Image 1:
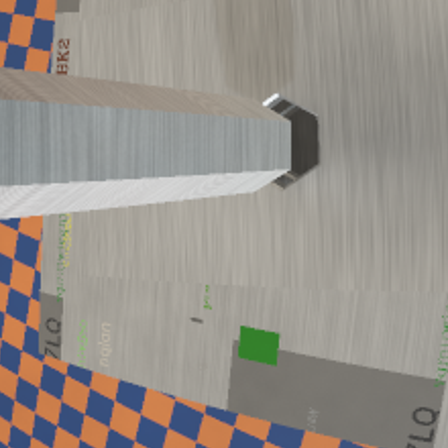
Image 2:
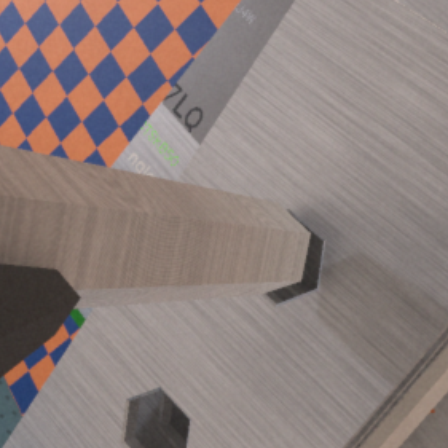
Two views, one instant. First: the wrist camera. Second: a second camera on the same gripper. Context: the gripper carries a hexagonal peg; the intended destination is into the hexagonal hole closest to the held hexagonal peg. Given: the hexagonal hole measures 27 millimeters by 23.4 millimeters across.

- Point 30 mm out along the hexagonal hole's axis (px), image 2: (232, 260)
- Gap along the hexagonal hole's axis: 10.8 mm
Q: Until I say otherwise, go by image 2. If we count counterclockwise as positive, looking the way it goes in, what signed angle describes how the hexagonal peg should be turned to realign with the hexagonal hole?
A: 3°
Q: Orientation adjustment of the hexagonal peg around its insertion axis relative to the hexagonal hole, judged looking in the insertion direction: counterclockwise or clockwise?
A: counterclockwise
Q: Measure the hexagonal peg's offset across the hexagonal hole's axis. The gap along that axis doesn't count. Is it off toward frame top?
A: Yes
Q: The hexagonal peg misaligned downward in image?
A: No
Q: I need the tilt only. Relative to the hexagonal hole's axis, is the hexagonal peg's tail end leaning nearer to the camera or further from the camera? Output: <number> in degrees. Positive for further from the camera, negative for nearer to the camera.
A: -2
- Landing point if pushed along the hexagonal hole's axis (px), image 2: (285, 248)
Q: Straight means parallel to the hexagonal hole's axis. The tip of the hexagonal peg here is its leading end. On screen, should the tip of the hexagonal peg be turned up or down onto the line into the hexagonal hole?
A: up
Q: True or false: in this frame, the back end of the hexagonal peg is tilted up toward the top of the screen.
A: True
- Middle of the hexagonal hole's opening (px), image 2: (281, 258)
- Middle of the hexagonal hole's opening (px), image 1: (279, 141)
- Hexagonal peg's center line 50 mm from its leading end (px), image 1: (152, 144)
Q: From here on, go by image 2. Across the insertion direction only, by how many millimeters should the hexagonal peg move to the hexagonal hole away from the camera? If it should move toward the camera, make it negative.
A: +1.2 mm
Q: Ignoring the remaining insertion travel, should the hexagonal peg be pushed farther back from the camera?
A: Yes.
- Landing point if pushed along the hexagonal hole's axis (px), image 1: (270, 145)
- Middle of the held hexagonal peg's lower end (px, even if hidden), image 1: (255, 145)
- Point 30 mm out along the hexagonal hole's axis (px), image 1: (234, 141)
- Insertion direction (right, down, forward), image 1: [0.53, 0.00, 0.85]
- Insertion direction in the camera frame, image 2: [0.49, 0.02, 0.87]
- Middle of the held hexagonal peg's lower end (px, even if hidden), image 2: (269, 248)
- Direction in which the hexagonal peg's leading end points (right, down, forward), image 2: [0.46, 0.05, 0.88]
